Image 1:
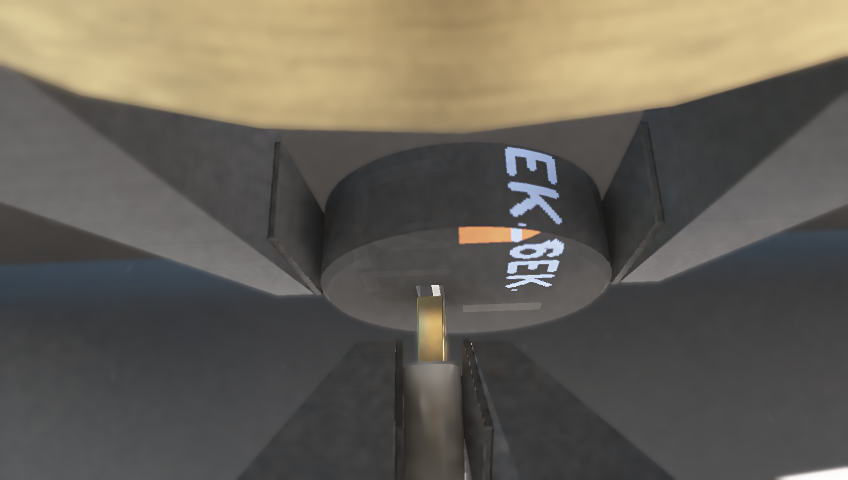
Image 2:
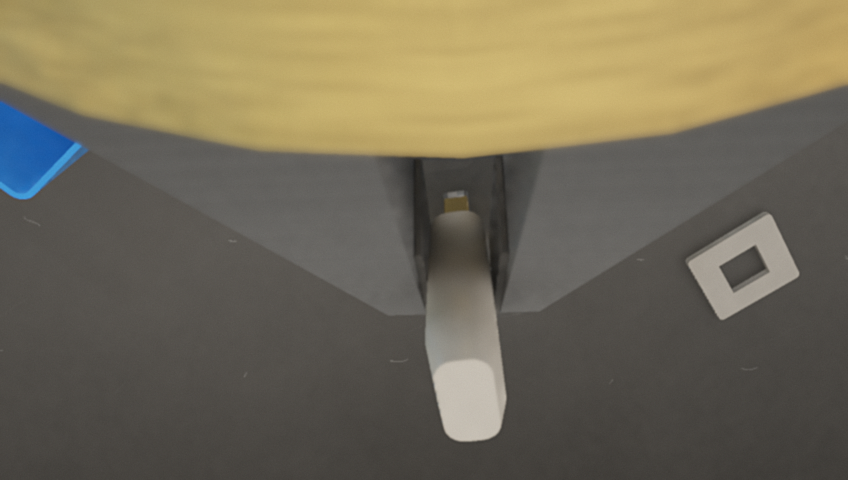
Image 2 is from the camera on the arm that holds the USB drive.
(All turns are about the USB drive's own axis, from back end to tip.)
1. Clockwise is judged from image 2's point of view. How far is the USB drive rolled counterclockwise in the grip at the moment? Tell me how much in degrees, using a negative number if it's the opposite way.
6
